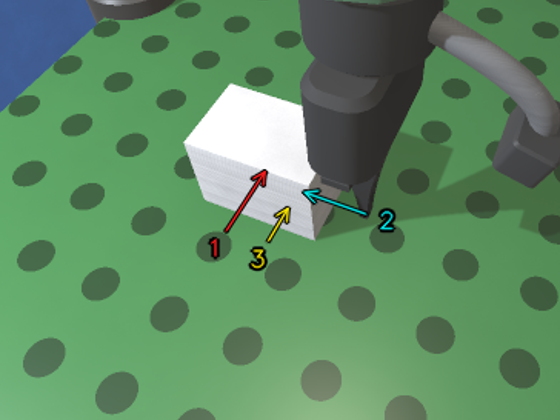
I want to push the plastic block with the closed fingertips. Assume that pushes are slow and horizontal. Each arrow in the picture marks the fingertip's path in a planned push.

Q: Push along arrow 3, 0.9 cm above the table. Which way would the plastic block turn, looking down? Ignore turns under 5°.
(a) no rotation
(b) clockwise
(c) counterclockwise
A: c

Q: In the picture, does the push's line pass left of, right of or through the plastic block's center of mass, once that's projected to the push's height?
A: Right of it

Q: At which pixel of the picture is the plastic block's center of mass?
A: (272, 162)

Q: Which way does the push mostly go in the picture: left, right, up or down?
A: up

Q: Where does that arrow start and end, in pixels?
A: From (268, 240) to (287, 208)
